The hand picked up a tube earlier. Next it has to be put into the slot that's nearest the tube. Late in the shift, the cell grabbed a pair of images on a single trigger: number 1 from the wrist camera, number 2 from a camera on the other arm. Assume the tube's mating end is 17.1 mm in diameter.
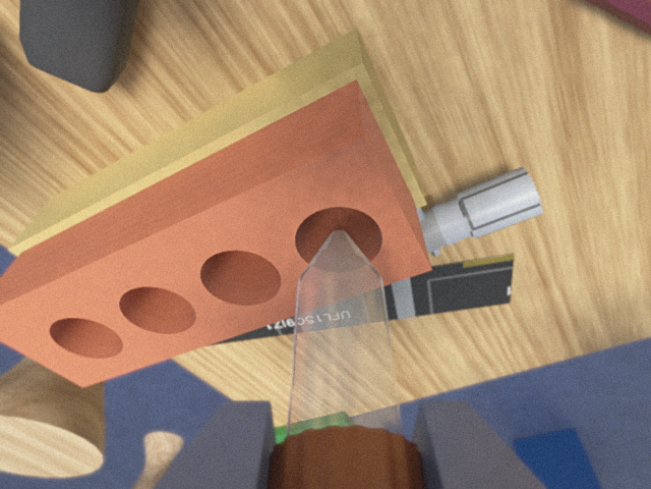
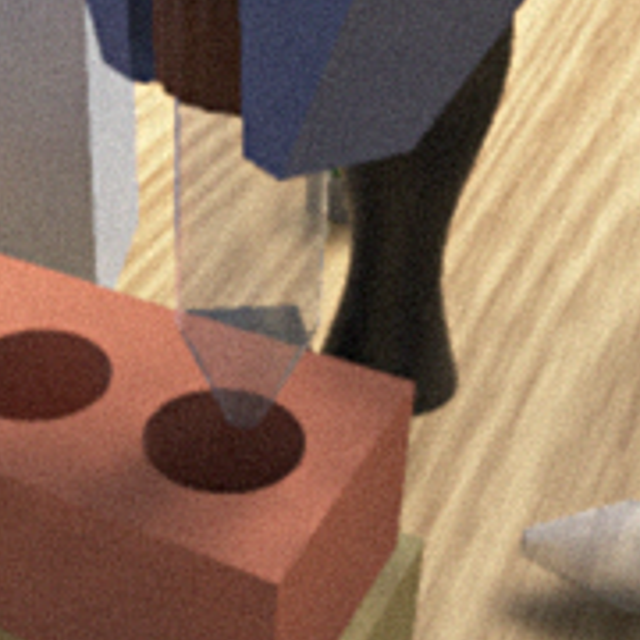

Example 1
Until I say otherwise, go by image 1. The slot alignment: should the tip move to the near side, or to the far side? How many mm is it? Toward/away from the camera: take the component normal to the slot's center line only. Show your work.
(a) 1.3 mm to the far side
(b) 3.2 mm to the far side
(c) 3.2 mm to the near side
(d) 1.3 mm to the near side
Image 1: tip at (338, 237), slot at (338, 241)
Image 2: tip at (244, 417), slot at (223, 439)
Let g be the gap along the axis, d the offset away from image 1's camera, and s the offset to the right in image 1
s ≈ 0.1 mm
In image 1 it looks -1.0 mm out along the axis: 0.67 g + 0.75 d = -1.0
In image 2 it looks 2.8 mm out along the axis: 0.76 g - 0.4 d - 0.51 s = 2.8
Solving: g = 2.1 mm, d = -3.2 mm
=> b
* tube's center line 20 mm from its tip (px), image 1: (340, 306)
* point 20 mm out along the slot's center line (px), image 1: (340, 308)
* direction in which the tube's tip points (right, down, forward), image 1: [0.00, -0.67, 0.74]
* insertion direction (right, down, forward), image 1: [0.00, -0.67, 0.74]
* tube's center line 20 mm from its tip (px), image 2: (247, 285)
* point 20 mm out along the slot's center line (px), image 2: (225, 308)
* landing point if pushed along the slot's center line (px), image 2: (244, 429)
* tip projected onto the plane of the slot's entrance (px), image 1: (338, 231)
